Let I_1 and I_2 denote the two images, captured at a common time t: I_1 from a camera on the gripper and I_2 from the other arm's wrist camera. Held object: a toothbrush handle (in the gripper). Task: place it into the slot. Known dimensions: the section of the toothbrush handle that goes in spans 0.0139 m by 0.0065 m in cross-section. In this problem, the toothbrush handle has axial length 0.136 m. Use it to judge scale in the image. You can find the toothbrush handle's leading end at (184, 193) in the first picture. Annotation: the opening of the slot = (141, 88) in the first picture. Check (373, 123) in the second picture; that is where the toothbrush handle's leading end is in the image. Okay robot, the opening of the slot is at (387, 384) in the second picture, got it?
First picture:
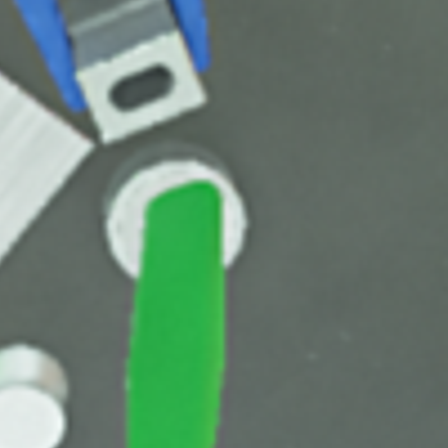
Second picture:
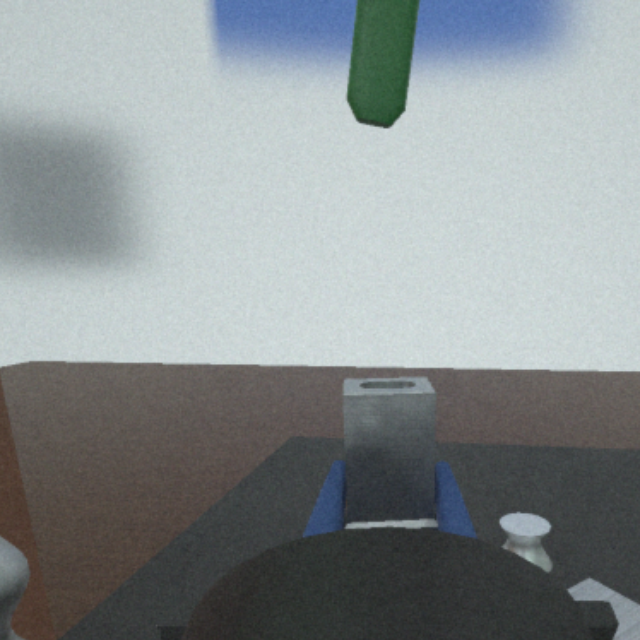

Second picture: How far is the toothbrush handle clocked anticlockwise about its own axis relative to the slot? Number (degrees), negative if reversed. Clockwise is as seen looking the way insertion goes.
0
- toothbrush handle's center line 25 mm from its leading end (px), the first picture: (180, 265)
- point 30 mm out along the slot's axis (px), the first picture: (152, 130)
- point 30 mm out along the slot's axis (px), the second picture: (386, 267)
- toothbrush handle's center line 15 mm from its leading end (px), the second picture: (382, 51)
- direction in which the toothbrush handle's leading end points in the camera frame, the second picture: [-0.14, 0.97, 0.21]
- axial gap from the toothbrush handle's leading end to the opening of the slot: 62.3 mm
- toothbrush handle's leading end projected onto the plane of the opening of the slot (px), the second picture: (378, 382)
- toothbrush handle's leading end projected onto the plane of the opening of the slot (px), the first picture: (156, 95)
